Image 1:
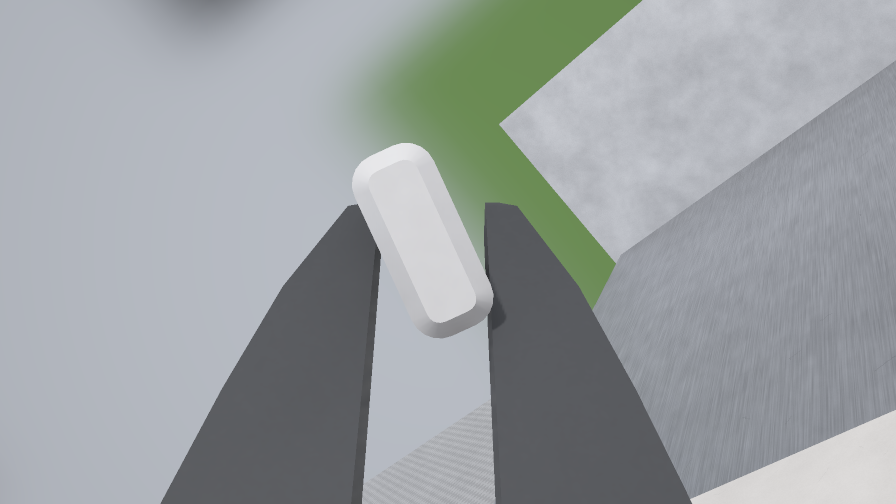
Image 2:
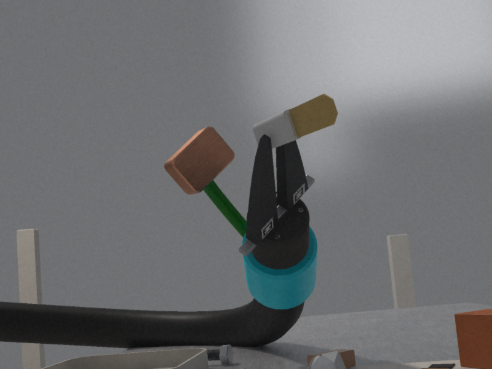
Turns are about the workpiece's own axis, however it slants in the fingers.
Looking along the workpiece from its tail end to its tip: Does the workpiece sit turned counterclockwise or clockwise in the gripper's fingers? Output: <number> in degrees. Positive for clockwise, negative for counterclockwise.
-25

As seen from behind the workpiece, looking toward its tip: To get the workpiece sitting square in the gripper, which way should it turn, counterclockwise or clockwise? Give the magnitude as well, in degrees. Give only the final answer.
clockwise, 25°
